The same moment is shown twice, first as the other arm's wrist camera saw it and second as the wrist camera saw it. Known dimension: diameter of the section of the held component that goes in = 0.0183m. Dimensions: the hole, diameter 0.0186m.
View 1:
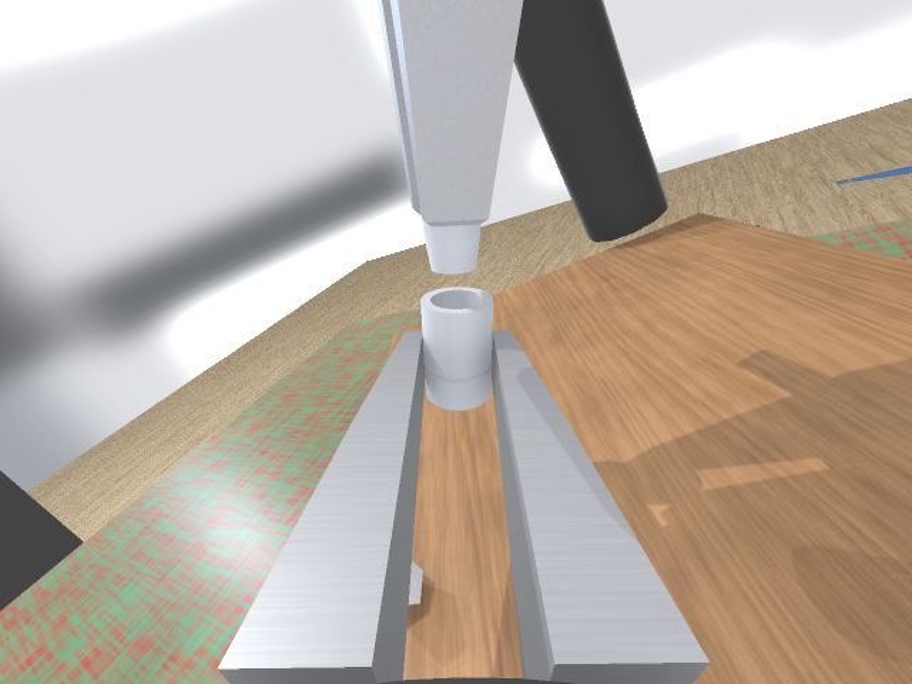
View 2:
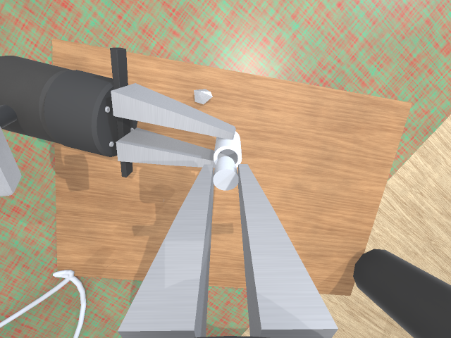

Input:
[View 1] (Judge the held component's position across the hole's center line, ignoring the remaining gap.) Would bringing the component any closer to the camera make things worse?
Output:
Yes

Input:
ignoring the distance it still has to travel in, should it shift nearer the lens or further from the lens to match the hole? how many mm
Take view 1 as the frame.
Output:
further from the lens, 1.8 mm

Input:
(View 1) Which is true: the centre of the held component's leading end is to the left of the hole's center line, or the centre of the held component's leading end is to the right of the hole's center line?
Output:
Left

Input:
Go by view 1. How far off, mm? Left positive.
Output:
0.9 mm
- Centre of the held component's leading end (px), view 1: (453,268)
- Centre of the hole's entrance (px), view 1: (456,299)
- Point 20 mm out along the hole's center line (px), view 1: (455,242)
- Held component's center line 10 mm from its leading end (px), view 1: (452,237)
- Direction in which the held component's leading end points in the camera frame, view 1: [0.04, 0.91, 0.42]
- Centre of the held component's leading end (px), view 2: (225,164)
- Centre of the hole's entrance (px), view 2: (227,158)
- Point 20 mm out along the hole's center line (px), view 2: (227,170)
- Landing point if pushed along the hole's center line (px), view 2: (225,157)
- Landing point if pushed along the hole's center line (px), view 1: (454,301)
